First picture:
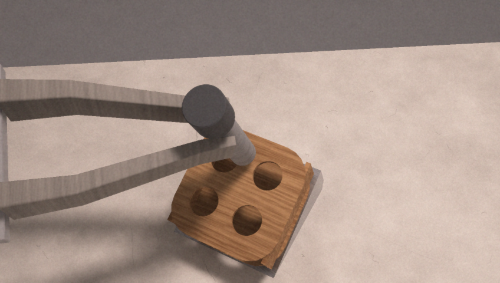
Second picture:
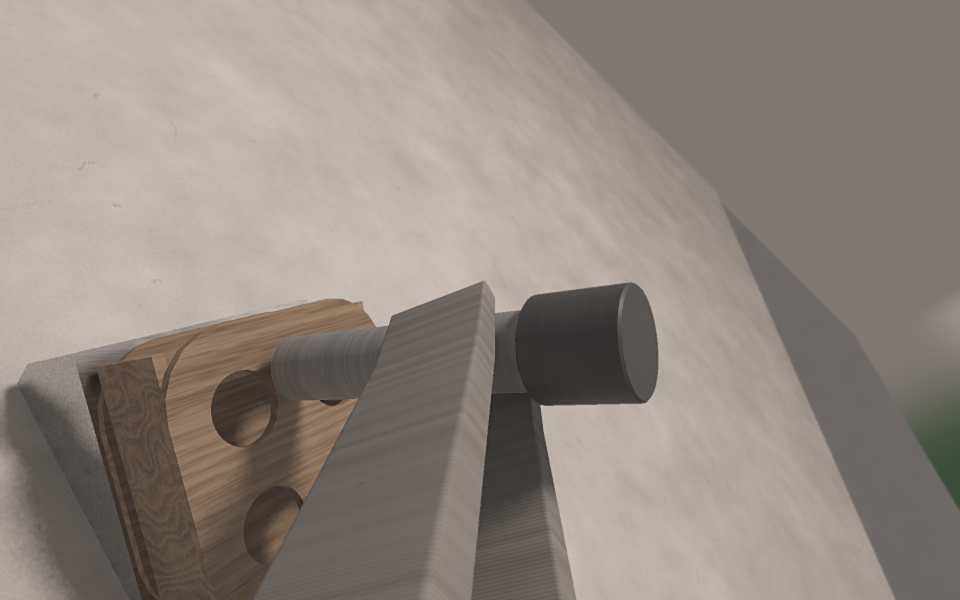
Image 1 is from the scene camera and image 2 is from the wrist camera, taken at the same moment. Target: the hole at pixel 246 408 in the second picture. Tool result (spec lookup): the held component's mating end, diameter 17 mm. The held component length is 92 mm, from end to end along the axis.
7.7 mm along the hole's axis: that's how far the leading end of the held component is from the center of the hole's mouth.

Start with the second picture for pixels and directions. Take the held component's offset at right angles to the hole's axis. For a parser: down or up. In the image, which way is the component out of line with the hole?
up

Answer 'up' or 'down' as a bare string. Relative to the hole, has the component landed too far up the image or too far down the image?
up

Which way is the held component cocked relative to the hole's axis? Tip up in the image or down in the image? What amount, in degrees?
up, 2°

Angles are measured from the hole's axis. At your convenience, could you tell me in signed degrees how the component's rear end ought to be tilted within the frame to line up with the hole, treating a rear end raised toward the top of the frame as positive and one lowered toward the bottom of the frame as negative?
+2°

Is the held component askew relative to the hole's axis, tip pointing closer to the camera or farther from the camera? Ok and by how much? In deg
closer, 1°

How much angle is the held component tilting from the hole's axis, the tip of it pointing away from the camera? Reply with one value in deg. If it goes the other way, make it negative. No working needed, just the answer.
-1

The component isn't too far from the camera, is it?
Yes, it is.

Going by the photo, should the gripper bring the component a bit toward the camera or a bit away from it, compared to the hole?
A bit toward the camera, 11 mm.

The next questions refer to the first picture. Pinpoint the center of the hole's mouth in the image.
(224, 158)

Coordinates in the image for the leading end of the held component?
(242, 152)

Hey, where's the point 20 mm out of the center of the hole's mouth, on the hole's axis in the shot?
(217, 149)

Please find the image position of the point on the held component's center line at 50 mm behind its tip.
(224, 130)

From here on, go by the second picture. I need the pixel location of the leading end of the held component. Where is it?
(297, 368)

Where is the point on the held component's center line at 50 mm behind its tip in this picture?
(452, 356)

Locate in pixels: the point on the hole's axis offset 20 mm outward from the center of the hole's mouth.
(298, 403)

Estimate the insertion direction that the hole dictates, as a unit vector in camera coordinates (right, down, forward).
[-0.83, 0.15, 0.54]

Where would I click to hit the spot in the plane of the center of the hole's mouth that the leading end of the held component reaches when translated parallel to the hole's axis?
(278, 371)

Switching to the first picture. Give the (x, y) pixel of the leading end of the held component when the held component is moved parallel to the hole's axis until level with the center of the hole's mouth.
(245, 156)

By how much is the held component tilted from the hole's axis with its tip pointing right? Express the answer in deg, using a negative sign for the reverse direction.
0
